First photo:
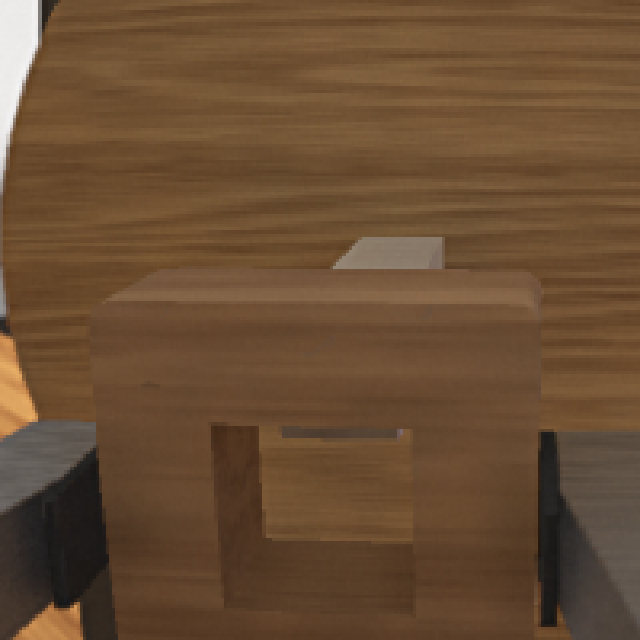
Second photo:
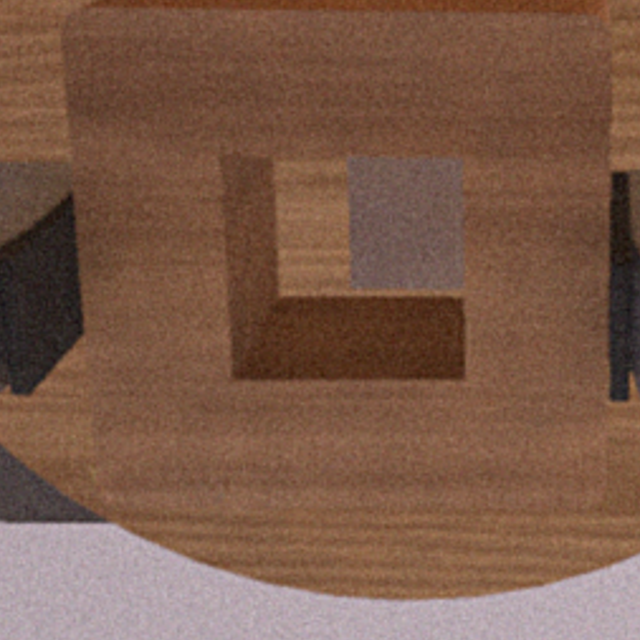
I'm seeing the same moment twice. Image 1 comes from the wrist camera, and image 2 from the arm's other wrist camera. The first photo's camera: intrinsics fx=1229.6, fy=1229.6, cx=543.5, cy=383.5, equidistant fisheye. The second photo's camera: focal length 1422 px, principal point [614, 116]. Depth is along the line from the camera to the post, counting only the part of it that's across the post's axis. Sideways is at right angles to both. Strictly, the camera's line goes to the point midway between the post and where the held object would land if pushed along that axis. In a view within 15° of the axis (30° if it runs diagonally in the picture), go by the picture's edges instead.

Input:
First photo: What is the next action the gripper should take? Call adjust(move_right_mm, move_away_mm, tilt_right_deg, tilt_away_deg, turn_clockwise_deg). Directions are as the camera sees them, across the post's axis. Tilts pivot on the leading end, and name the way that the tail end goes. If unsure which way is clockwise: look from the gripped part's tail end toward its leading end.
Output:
adjust(-4.4, -3.8, 1, -1, 0)
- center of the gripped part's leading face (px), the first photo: [344, 460]
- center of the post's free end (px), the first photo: [337, 381]
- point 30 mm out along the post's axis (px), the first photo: [282, 471]
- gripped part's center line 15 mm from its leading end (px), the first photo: [317, 514]
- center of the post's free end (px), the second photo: [418, 224]
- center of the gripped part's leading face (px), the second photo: [378, 200]
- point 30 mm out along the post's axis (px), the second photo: [366, 359]
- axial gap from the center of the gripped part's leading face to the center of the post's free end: 9.9 mm
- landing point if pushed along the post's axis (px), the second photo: [394, 166]
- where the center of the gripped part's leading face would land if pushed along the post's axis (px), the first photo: [358, 431]
